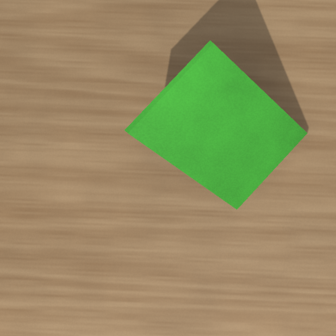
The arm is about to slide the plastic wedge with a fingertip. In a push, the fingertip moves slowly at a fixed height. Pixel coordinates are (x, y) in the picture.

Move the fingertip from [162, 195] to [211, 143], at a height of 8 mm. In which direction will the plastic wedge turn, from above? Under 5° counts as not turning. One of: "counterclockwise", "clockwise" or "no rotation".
counterclockwise
